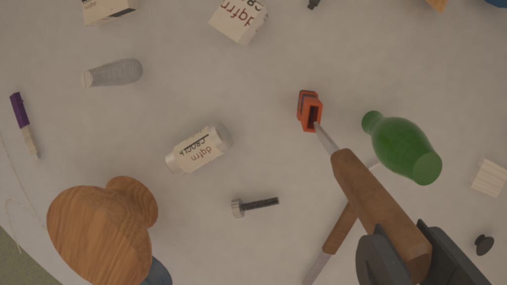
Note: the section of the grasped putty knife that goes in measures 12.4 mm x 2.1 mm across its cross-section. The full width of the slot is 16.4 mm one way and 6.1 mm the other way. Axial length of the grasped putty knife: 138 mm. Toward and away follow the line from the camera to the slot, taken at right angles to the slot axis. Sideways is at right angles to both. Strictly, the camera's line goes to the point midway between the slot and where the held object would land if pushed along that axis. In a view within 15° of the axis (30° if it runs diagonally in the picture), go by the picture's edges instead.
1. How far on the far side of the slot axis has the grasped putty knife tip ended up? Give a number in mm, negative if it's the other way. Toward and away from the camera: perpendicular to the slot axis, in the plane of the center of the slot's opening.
6
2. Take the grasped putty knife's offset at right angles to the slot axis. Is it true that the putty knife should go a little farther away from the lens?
No
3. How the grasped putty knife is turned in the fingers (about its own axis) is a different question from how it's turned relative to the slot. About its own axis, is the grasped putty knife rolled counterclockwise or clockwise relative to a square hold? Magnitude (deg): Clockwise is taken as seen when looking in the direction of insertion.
counterclockwise, 19 degrees
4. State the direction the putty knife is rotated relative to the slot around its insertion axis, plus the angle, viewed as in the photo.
counterclockwise, 24°
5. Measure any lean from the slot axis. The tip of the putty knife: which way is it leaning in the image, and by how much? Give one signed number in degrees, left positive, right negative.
4°
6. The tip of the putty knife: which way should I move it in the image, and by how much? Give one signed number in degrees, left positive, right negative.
-4°
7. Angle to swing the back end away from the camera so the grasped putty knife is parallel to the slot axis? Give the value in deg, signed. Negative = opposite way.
-3
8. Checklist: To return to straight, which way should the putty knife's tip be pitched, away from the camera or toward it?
The tip should be pitched 3° away from the camera.
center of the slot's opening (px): (313, 117)
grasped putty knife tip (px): (314, 127)
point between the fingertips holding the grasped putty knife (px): (392, 242)
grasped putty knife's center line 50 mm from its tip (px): (334, 152)
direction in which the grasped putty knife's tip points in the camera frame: [0.00, -0.33, 0.94]
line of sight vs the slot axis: 15 degrees
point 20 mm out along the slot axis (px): (316, 125)
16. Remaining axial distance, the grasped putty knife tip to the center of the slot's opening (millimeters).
Can't tell exactly when looking along the axis: about 0 to 10 mm. A side view would settle it.
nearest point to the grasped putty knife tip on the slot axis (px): (313, 118)
